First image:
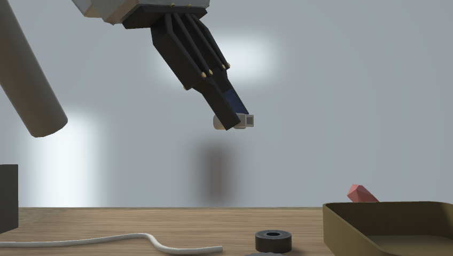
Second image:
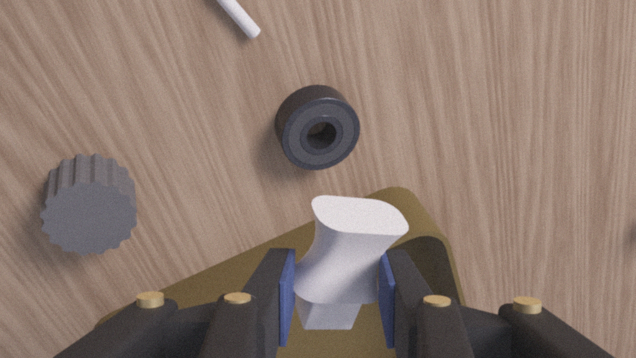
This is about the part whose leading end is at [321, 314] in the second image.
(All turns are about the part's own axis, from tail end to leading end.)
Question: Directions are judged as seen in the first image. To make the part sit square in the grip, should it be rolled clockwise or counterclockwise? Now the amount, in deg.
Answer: 19° counterclockwise
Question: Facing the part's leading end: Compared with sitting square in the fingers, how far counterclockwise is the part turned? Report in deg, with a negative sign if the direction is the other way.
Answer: -19
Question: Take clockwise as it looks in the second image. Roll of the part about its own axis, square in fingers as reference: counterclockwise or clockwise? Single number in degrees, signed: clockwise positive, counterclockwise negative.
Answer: -19
